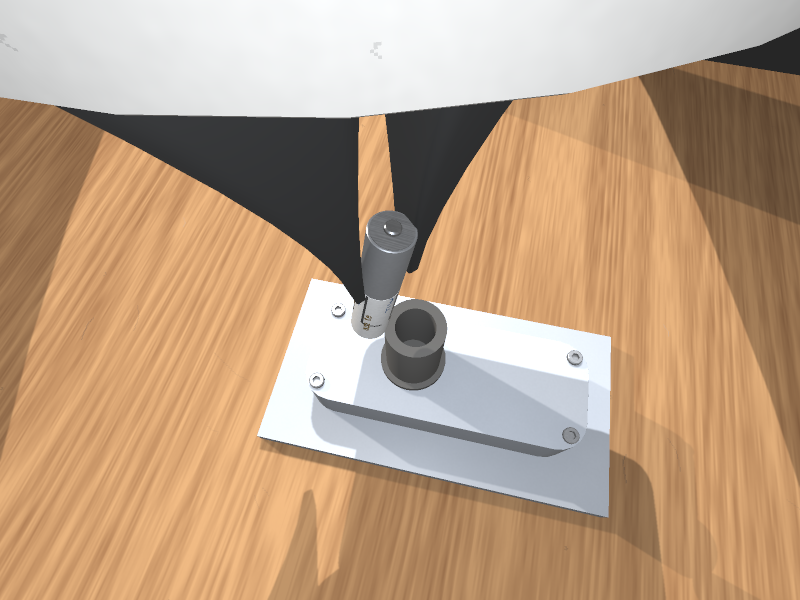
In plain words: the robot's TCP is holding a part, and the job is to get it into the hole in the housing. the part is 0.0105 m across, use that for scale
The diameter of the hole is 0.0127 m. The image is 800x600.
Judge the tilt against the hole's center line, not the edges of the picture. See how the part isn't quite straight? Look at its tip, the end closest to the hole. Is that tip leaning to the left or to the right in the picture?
Left
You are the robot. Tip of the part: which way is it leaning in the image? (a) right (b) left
b
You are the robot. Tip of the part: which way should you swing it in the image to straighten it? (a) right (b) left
a
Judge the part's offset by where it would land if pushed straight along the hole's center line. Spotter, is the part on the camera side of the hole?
Yes
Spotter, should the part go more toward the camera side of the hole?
No
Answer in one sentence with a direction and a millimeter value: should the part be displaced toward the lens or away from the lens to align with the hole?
It should be displaced 1.6 mm away from the lens.
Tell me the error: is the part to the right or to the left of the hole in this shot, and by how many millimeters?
To the left, 13.5 millimeters
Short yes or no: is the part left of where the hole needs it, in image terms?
Yes
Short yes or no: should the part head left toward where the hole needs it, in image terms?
No
